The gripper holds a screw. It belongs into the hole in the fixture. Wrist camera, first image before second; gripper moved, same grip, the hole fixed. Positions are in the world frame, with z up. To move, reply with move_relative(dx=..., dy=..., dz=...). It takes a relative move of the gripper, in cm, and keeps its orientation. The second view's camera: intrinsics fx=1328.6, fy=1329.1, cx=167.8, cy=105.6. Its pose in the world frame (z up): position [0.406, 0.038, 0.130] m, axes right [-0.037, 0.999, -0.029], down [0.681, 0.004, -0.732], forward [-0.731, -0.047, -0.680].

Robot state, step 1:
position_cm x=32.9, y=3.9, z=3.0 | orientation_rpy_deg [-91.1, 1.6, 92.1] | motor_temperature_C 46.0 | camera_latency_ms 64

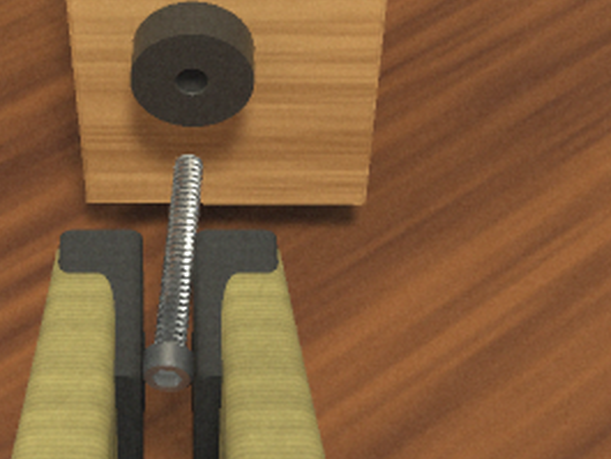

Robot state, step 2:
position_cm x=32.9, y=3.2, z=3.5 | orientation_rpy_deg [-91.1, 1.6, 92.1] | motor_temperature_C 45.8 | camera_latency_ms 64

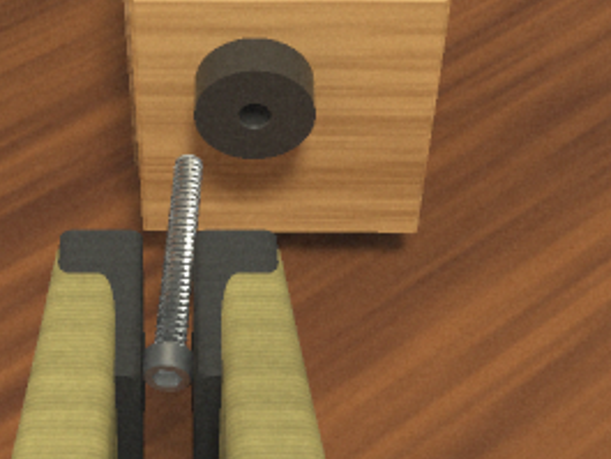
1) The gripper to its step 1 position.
move_relative(dx=0.0, dy=0.7, dz=-0.5)
